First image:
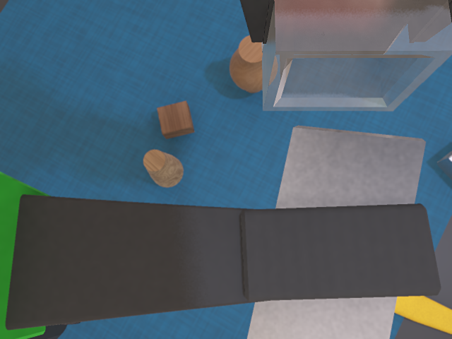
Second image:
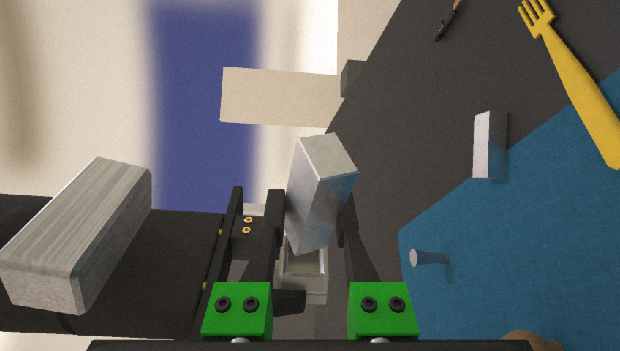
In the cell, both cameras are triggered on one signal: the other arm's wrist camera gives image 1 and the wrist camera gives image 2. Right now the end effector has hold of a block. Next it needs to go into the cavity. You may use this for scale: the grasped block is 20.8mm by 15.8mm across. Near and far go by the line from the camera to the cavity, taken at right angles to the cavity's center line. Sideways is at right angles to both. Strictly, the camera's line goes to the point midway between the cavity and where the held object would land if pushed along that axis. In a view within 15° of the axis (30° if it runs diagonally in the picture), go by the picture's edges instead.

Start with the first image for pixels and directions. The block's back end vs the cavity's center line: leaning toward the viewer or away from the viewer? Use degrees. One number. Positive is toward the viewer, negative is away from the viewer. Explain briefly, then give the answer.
If it were straight, the block would be seen about 72° from end-on
It's seen about 76° from end-on
Its back end leans 76 - 72 = 4° away from the viewer, so its tip points toward the viewer
Answer: -4
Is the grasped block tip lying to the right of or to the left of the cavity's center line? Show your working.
Tip at (359, 142), cavity at (343, 85)
Gap along the axis ≈ 11.9 mm
Pushed straight in, it lands at (355, 83)
Its miss has a component of 11.8 px to the right
Scale that way ≈ 5.57 px/mm
Offset = 11.8 / 5.57 = 2.1 mm
Answer: Right
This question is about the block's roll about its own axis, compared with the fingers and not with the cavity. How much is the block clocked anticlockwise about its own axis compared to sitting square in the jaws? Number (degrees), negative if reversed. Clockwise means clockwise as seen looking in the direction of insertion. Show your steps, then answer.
Across its tip, its midline runs from (307, 136) to (419, 149)
Square in the fingers, that would run from (306, 131) to (414, 154)
So it's rolled about 22° anticlockwise
Answer: 22
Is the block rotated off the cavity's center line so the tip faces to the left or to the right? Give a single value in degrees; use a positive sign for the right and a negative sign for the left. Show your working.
Tip at (359, 142)
30 mm back along its center line: (326, 306)
If it were straight, that would be at (374, 317)
The difference has a component of 47.5 px to the left
At about 6.25 px/mm, that's 47.5 / 6.25 = 7.6 mm
Its back end leans asin(7.6 / 30) = 15° that way, so its tip points to the right
Answer: 15
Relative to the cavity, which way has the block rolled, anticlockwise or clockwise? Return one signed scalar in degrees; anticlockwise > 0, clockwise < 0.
24
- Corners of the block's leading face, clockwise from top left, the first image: (298, 125), (421, 138), (418, 158), (315, 145)
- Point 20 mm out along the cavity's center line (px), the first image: (350, 187)
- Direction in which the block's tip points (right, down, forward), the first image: [0.23, -0.97, 0.09]
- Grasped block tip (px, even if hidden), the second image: (302, 233)
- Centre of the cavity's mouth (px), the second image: (303, 252)
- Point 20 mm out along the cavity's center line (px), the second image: (304, 224)
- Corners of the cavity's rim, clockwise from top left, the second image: (288, 236), (319, 237), (320, 271), (285, 270)
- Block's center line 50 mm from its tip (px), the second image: (323, 166)
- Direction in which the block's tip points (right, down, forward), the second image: [-0.18, 0.63, 0.75]
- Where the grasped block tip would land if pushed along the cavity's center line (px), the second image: (301, 249)
